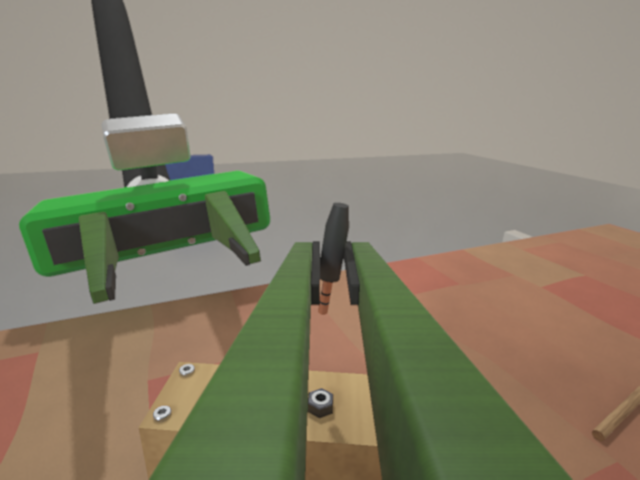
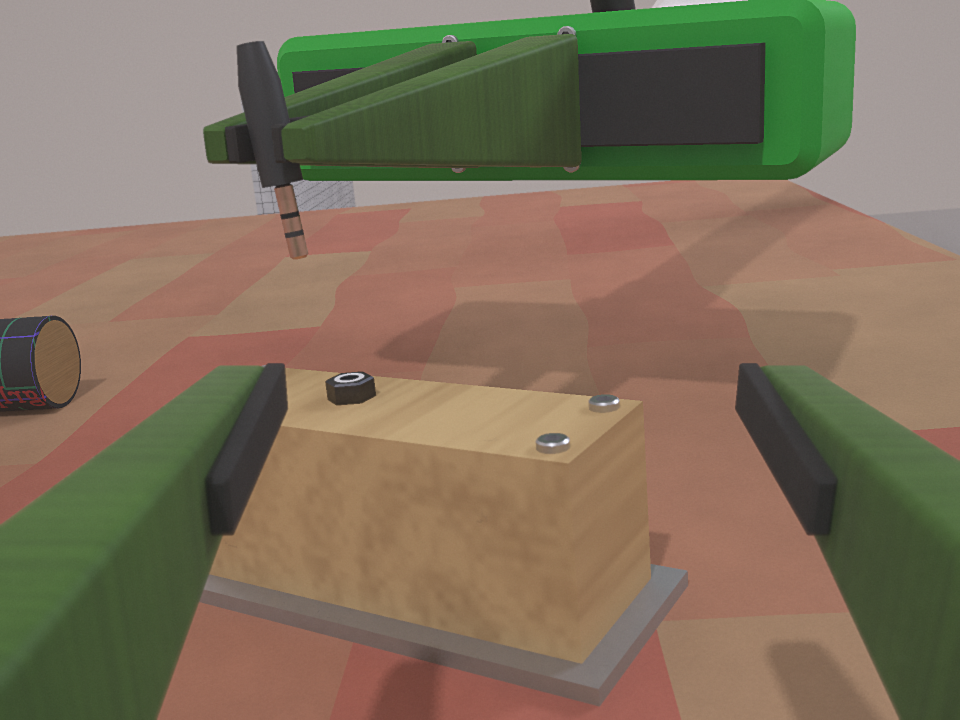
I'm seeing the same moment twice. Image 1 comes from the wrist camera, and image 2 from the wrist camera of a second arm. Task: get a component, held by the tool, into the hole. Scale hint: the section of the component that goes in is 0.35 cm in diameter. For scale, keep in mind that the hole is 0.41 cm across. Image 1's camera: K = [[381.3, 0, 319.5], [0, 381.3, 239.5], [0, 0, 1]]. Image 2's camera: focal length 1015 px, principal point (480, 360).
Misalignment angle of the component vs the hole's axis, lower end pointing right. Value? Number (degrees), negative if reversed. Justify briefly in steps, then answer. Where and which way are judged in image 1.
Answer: Lower end at (322, 313)
30 mm back along its center line: (336, 232)
If it were straight, that would be at (325, 231)
The difference has a component of 10.8 px right
At about 3.14 px/mm, that's 10.8 / 3.14 = 3.4 mm
Its back end leans asin(3.4 / 30) = 7° that way, so its lower end points left
Answer: -7
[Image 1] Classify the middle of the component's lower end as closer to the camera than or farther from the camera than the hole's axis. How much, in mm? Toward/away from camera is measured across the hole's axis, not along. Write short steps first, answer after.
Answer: Image 1: lower end at (322, 313), hole at (320, 397)
Image 2: lower end at (299, 258), hole at (349, 377)
Let g be the gap along the axis, d the offset away from image 1's camera, and s the offset to the right in image 1
s ≈ -0.5 mm
In image 1 it looks 27.1 mm out along the axis: 0.72 g + 0.69 d = 27.1
In image 2 it looks 23.5 mm out along the axis: 0.96 g - 0.22 d + 0.17 s = 23.5
Solving: g = 27.1 mm, d = 11.0 mm
Answer: 11.0 mm farther
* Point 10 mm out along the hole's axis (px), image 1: (321, 374)
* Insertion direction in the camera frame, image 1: [-0.03, 0.93, 0.36]
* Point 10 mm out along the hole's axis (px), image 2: (343, 330)
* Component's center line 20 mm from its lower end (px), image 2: (275, 151)
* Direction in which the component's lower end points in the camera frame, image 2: [0.19, 0.96, 0.22]
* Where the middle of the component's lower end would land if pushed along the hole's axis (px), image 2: (318, 394)
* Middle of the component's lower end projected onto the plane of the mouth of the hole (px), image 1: (320, 375)
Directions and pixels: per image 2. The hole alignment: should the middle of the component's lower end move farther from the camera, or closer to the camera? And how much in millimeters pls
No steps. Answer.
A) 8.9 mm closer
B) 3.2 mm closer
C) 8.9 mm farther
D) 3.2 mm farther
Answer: C
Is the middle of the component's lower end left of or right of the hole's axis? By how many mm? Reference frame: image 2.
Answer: 6.4 mm left
